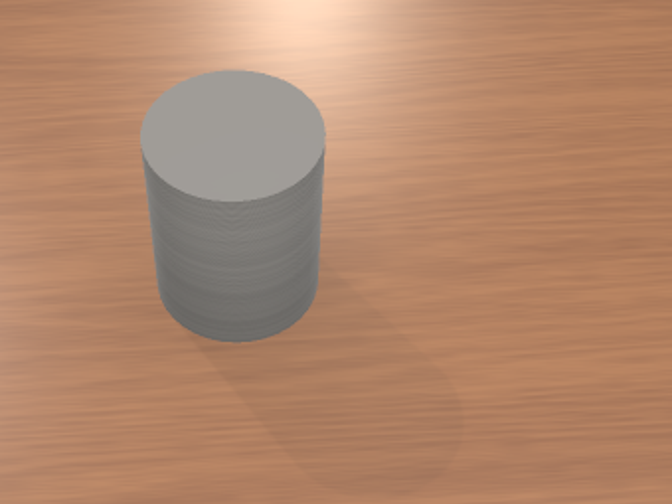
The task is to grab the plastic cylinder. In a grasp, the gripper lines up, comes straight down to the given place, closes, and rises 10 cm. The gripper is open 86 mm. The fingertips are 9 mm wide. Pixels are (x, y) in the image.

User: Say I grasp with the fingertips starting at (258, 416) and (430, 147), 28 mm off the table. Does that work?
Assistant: No.
